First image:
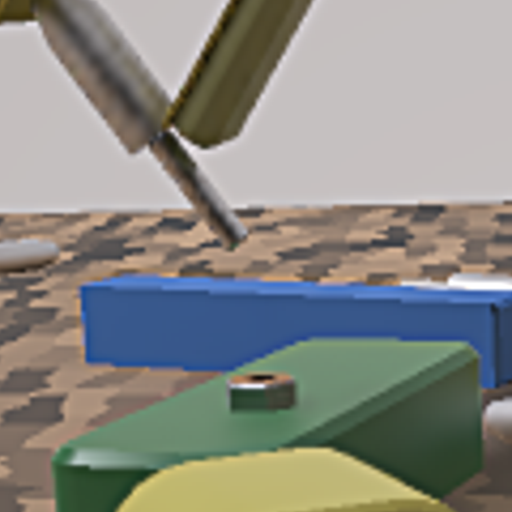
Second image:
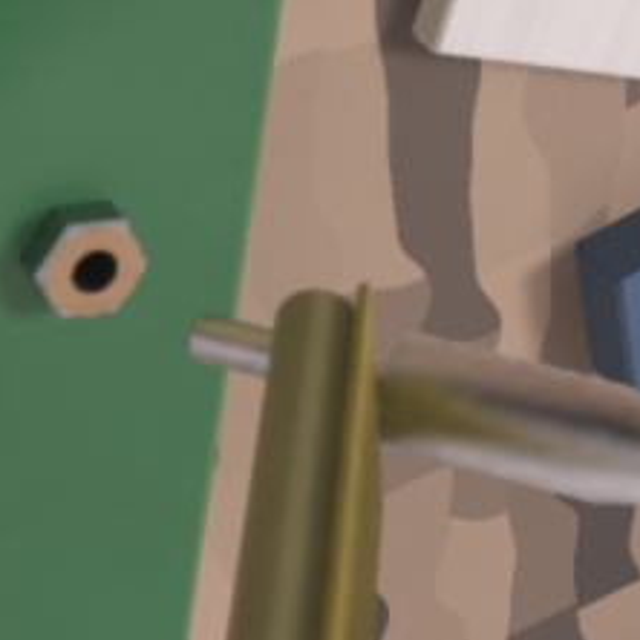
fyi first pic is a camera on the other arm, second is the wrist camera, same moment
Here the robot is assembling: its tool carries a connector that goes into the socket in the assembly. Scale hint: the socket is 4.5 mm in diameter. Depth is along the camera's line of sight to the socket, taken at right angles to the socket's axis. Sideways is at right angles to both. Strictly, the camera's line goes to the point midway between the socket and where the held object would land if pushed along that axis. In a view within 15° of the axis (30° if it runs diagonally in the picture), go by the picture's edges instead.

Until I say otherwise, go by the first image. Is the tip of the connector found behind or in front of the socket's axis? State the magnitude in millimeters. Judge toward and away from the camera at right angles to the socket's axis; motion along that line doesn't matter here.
5 mm in front

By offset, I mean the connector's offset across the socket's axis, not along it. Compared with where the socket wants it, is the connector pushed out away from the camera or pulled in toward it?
Pulled in

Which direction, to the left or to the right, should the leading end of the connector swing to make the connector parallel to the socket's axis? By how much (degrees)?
33° left

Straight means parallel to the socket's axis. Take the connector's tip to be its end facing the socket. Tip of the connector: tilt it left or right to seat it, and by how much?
Left by 33°

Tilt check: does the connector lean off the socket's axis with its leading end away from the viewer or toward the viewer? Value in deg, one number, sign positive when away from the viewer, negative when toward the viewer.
-7

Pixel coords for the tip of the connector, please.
(239, 245)

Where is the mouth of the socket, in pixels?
(260, 378)

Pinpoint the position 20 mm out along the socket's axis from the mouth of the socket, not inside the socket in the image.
(250, 238)

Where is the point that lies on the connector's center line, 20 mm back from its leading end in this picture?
(149, 124)

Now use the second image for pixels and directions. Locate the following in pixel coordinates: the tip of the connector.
(196, 334)

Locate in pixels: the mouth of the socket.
(94, 271)

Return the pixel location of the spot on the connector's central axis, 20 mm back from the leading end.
(424, 395)

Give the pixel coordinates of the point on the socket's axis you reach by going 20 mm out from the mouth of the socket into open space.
(197, 389)

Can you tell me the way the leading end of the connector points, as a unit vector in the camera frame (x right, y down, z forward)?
[-0.92, -0.24, 0.31]

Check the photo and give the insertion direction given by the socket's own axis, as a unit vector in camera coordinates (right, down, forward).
[-0.54, -0.52, 0.66]

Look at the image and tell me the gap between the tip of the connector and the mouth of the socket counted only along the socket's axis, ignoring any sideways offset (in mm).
20

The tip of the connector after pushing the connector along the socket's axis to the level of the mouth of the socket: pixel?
(94, 220)

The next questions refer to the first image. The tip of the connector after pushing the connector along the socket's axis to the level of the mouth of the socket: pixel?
(249, 385)

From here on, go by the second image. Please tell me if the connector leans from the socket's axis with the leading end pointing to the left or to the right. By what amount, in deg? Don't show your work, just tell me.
30° left

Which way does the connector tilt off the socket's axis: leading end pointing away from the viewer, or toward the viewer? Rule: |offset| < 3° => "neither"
toward

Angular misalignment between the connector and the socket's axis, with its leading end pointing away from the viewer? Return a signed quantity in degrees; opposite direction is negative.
-17
